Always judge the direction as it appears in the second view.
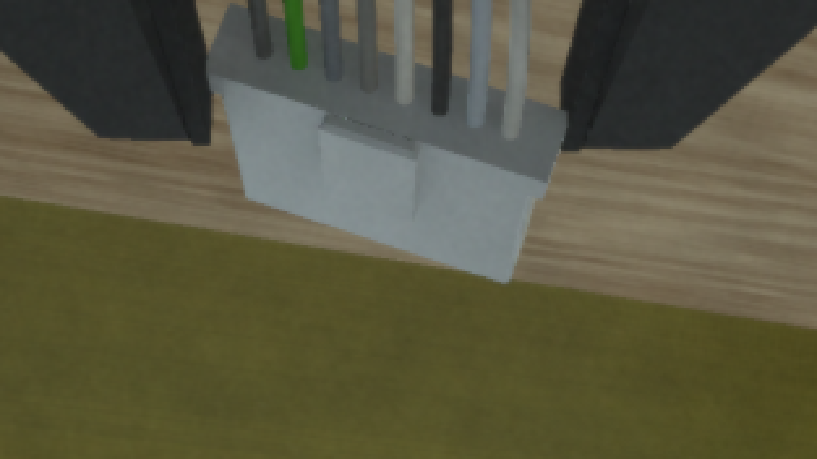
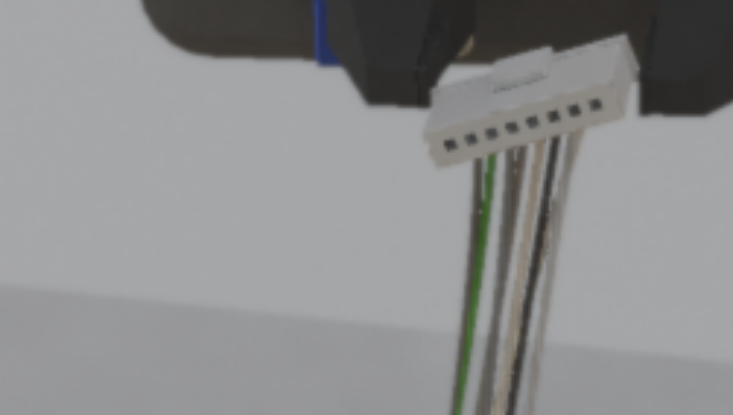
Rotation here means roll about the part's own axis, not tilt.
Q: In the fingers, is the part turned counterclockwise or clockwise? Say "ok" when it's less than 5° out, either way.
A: counterclockwise
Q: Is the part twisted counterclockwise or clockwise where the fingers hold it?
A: counterclockwise
